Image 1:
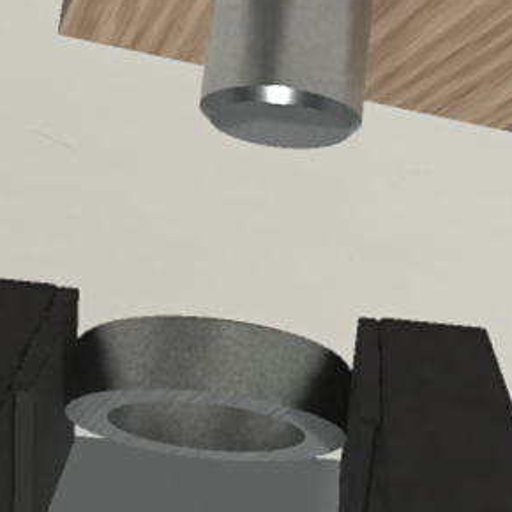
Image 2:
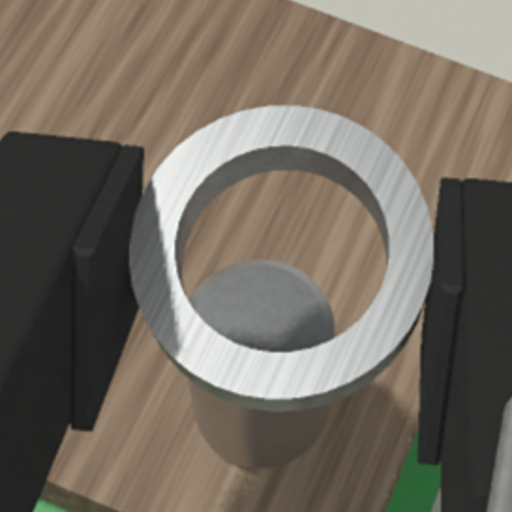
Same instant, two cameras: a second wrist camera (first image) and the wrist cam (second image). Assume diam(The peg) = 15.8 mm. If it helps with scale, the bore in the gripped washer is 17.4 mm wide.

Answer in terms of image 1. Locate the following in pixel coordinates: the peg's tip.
(279, 126)

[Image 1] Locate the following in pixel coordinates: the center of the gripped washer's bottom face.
(214, 359)

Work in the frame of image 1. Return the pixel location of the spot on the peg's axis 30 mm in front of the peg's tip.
(244, 439)

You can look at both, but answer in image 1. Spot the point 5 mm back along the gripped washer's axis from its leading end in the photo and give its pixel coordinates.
(208, 414)

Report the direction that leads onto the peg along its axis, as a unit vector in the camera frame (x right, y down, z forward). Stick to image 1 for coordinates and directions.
[0.09, -0.97, 0.23]

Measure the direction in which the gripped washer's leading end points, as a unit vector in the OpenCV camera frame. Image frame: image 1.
[0.08, -0.93, 0.37]

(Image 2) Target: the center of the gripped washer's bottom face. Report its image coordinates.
(284, 266)

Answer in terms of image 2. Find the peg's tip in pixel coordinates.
(257, 326)

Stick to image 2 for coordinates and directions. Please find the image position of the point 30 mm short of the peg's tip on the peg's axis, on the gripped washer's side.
(248, 195)

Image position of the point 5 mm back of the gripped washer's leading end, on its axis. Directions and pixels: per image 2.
(283, 250)

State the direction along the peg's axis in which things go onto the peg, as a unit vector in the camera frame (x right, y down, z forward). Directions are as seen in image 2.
[-0.07, 0.50, 0.86]

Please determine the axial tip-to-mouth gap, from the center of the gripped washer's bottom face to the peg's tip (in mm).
23.5 mm

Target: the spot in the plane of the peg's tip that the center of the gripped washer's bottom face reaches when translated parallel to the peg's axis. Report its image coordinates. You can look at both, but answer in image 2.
(286, 360)

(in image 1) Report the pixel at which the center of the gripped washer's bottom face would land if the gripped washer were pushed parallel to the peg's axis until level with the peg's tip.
(243, 111)

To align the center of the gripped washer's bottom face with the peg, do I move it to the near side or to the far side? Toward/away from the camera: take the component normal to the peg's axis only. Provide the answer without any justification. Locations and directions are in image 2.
Far side

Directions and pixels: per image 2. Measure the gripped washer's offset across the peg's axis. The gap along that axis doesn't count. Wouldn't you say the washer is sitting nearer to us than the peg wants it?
Yes

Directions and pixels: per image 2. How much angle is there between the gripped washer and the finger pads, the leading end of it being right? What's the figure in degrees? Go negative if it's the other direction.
0

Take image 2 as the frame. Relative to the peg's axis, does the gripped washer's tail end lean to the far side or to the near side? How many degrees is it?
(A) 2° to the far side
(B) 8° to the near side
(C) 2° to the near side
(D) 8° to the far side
B

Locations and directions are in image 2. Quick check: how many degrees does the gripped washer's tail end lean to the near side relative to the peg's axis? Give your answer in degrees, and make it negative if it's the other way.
8

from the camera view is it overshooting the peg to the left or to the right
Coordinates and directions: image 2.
to the right

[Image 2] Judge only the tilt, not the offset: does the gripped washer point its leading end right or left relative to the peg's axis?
Right

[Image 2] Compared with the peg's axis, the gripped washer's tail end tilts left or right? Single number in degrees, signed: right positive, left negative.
-2
